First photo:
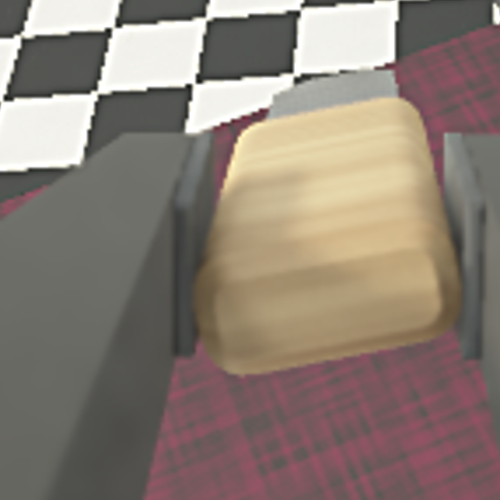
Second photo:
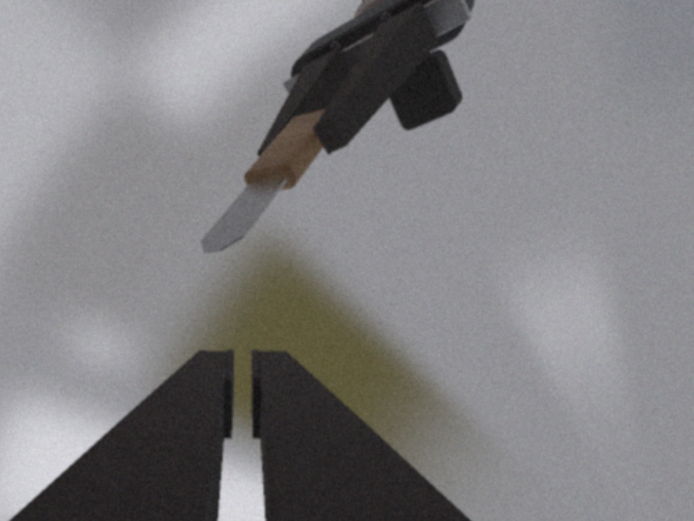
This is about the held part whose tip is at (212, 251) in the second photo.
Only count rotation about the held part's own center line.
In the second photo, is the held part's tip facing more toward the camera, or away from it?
toward
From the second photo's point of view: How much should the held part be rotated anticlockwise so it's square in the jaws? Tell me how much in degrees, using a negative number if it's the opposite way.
12
